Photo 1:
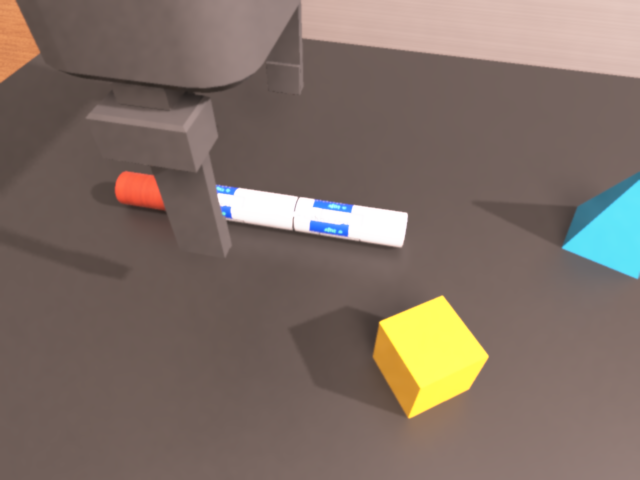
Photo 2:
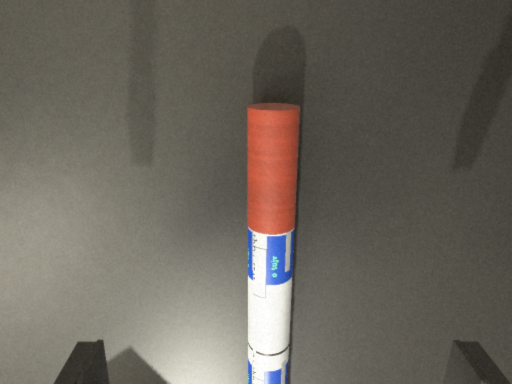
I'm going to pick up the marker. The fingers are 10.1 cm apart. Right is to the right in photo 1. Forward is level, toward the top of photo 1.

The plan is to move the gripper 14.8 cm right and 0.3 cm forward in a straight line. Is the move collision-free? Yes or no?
Yes
